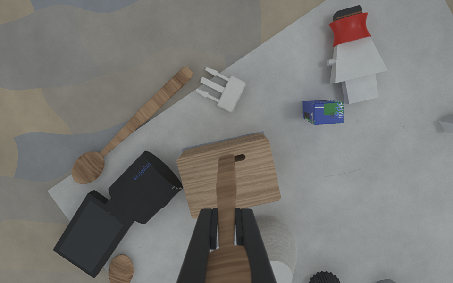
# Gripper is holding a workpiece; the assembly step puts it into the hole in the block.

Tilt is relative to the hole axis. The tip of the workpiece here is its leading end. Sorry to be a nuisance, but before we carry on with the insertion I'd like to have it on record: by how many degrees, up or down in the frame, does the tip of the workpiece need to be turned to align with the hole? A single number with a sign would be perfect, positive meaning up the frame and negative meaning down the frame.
-4°

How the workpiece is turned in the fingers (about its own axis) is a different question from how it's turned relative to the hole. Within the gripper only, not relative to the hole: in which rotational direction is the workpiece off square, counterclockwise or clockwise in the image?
Counterclockwise

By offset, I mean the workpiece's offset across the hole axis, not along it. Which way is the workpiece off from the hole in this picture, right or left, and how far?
Left, 8.9 mm

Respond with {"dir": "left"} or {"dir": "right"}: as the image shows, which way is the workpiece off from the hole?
{"dir": "left"}

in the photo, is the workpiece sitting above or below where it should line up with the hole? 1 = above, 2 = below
1

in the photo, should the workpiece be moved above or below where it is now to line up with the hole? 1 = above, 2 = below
2

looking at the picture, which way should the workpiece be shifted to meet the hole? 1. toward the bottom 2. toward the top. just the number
1
